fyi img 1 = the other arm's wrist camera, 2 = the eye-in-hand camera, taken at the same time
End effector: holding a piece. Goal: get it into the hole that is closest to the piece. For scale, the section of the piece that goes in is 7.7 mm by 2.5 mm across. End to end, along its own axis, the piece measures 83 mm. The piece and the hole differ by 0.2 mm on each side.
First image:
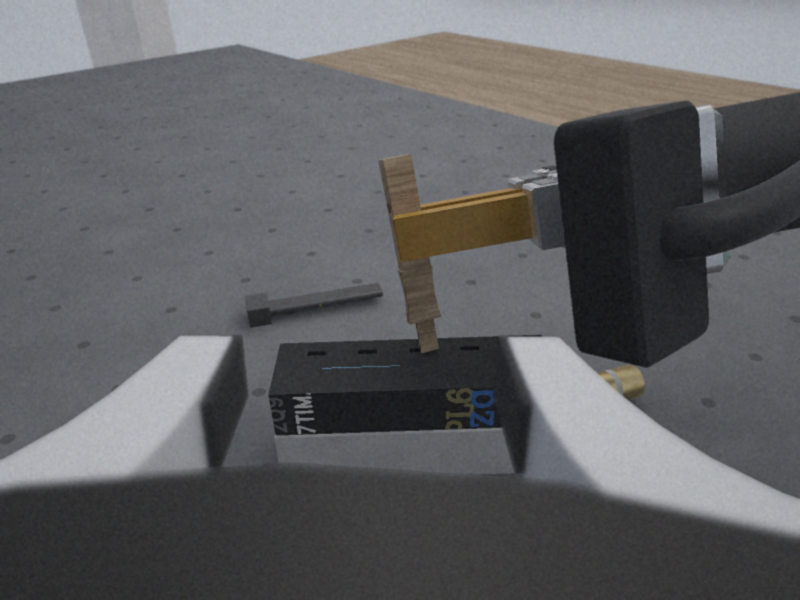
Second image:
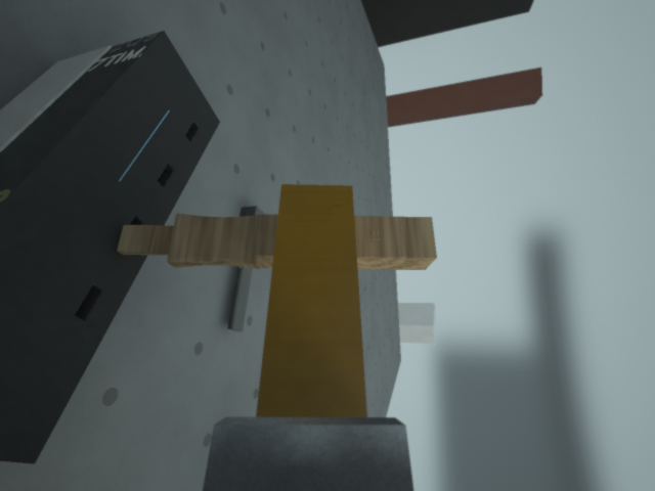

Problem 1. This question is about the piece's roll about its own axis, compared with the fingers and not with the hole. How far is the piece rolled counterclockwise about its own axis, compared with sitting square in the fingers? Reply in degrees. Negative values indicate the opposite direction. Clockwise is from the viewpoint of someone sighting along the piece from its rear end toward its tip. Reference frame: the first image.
14
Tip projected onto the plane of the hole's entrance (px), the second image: (120, 239)
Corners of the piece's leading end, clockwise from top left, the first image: (420, 351), (437, 347), (439, 348), (422, 353)
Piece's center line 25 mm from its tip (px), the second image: (216, 241)
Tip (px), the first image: (429, 350)
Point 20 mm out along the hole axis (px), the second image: (191, 225)
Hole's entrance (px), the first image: (418, 349)

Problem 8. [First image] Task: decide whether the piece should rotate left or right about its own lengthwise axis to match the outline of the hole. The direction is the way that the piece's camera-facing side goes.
Left
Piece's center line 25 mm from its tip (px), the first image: (419, 294)
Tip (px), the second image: (122, 239)

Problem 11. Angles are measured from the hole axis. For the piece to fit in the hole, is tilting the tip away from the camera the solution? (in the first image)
Yes

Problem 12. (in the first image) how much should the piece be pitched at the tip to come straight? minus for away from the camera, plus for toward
-18°
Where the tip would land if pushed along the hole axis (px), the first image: (429, 351)
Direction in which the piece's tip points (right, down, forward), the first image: [0.18, 0.95, 0.24]

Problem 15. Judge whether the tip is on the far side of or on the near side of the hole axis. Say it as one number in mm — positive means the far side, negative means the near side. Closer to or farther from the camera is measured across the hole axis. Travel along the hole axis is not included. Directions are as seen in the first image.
-1.5

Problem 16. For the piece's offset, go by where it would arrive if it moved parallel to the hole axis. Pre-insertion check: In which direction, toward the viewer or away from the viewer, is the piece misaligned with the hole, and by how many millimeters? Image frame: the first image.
Toward the viewer, 1.5 mm

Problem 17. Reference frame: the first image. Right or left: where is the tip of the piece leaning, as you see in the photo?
right

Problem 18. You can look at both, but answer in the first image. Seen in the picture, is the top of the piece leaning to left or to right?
left
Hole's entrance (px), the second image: (133, 230)
